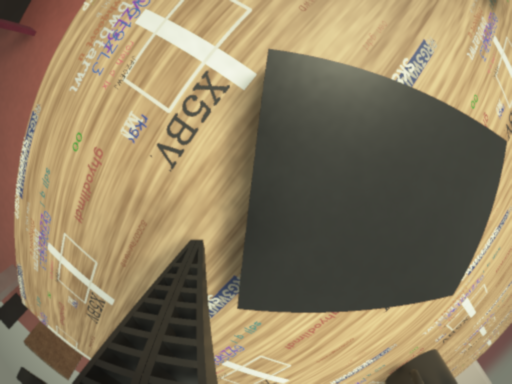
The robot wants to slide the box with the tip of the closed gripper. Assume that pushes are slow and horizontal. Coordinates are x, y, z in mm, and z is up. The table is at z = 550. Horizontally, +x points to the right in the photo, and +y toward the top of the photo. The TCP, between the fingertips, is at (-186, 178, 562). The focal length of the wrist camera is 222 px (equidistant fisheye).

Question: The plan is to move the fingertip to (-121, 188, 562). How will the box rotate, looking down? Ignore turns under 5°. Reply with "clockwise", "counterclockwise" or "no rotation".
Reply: no rotation

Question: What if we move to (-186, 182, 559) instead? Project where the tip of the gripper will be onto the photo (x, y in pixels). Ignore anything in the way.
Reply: (198, 233)

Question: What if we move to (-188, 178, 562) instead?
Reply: (193, 243)
